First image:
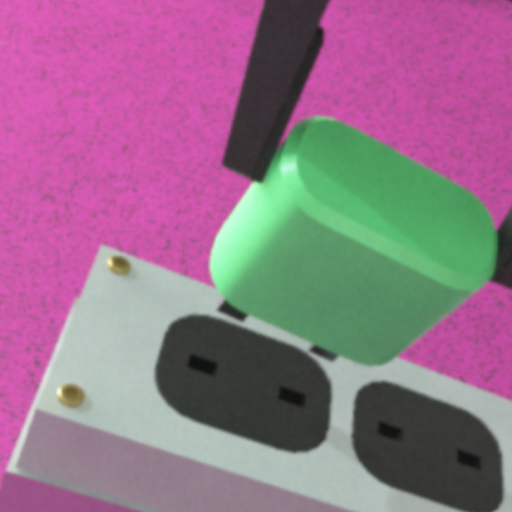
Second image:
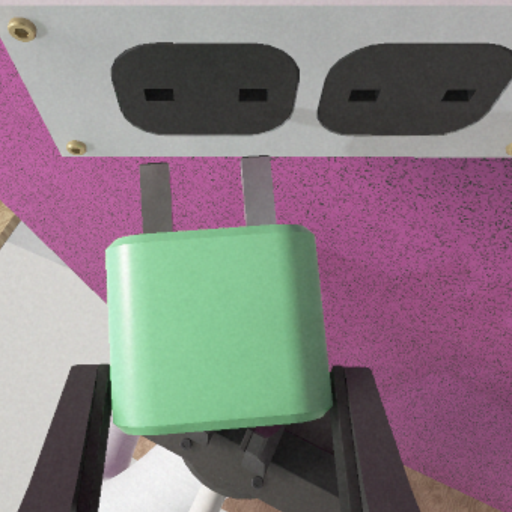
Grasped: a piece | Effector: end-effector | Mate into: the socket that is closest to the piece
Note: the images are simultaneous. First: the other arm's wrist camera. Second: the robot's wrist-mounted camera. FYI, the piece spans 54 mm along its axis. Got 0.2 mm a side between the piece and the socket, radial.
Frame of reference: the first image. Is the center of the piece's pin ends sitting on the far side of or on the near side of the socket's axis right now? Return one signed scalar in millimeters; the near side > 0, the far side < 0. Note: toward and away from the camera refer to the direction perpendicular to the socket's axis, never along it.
0.0

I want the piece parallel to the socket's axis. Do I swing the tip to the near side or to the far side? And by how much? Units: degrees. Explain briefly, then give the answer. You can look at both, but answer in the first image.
If it were straight, the piece would be seen about 49° from end-on
It's seen about 36° from end-on
Its rear end leans 49 - 36 = 13° to the near side, so its tip points to the far side
Answer: near side, 13°

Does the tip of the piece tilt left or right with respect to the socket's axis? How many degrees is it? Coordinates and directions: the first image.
left, 8°
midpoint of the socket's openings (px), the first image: (248, 381)
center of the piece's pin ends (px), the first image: (276, 330)
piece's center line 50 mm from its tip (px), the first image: (388, 211)
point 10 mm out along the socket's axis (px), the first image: (263, 353)
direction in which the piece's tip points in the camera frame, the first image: [-0.49, 0.39, 0.78]
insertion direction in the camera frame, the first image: [-0.45, 0.62, 0.64]
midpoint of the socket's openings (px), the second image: (206, 95)
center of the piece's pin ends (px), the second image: (204, 161)
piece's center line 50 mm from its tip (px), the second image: (222, 396)
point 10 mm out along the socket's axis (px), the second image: (205, 131)
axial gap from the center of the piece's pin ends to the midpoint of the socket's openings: 17.9 mm
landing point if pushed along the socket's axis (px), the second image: (206, 95)
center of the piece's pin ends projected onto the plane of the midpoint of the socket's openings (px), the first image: (248, 381)
